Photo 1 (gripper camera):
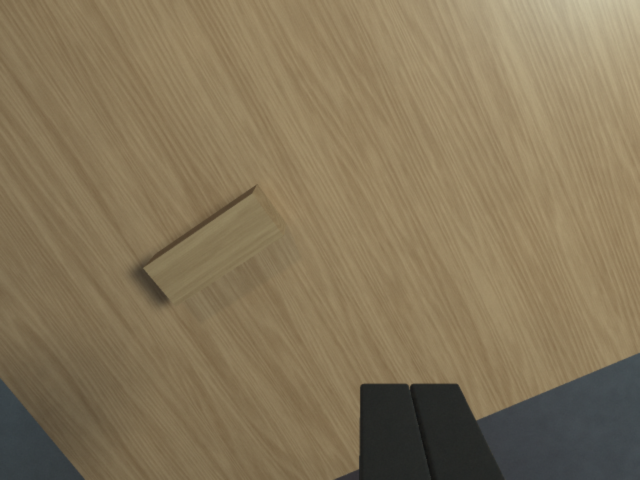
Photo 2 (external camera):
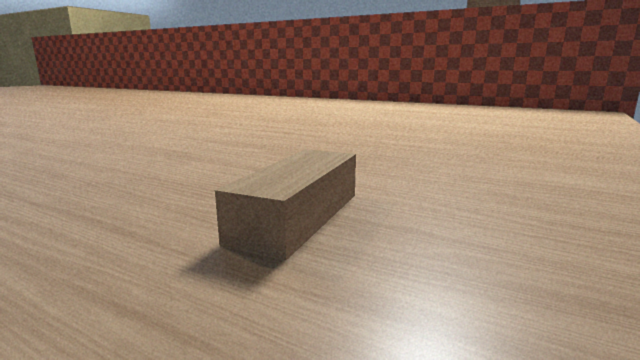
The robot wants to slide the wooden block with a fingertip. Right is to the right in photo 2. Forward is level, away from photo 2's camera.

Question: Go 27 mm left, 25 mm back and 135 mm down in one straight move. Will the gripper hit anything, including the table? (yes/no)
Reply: no
